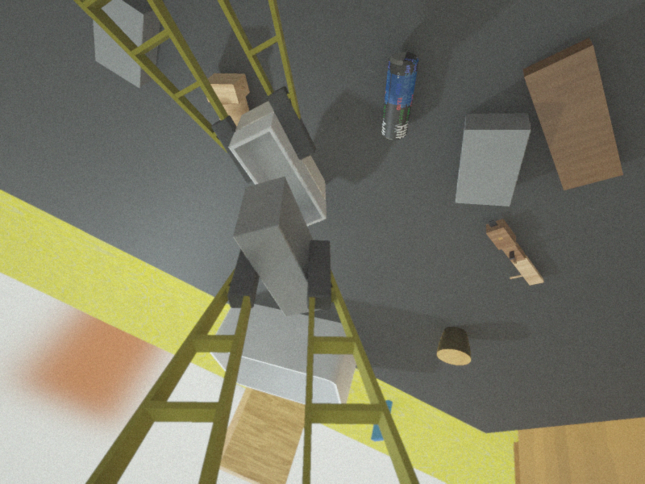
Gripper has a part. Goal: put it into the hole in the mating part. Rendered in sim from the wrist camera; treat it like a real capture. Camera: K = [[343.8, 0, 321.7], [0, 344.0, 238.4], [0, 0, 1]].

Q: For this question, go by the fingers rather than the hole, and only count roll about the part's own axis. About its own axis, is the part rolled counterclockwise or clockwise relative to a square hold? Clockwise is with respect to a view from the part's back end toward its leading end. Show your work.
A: Across its leading end, its midline runs from (270, 230) to (305, 221)
Square in the fingers, that would run from (268, 225) to (306, 226)
So it's rolled about 18° counterclockwise
Answer: Counterclockwise
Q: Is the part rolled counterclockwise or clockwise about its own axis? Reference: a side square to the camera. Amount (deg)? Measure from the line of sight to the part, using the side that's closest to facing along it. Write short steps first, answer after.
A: Across its leading end, its midline runs from (270, 230) to (305, 221)
Square to the camera, that would run from (268, 223) to (306, 227)
So it's rolled about 25° counterclockwise
Answer: Counterclockwise, 25°
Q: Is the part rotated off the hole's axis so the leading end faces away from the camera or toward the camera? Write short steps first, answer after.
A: If it were straight, the part would be seen about 39° from end-on
It's seen about 41° from end-on
Its back end leans 41 - 39 = 2° away from the camera, so its leading end points toward the camera
Answer: Toward
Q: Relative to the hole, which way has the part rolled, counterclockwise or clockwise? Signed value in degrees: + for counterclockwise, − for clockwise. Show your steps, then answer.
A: Across its leading end, its midline runs from (270, 230) to (305, 221)
Matched to the hole, that would run from (271, 232) to (304, 219)
So it's rolled about 9° clockwise
Answer: -9
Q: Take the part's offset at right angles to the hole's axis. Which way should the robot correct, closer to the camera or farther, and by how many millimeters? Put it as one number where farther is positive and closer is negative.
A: -9.4 mm
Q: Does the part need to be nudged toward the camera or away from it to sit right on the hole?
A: Toward it
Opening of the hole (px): (281, 186)
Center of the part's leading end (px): (287, 225)
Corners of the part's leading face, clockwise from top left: (246, 186), (284, 175), (321, 258), (289, 265)
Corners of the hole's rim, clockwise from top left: (233, 149), (269, 131), (322, 217), (291, 230)
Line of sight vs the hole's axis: 33°
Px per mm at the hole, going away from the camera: 1.8
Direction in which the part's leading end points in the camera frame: [-0.01, -0.68, 0.73]
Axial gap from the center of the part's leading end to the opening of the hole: 17.4 mm
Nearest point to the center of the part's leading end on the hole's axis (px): (278, 207)
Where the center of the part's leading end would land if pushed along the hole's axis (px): (289, 203)
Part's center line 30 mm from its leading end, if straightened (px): (283, 274)
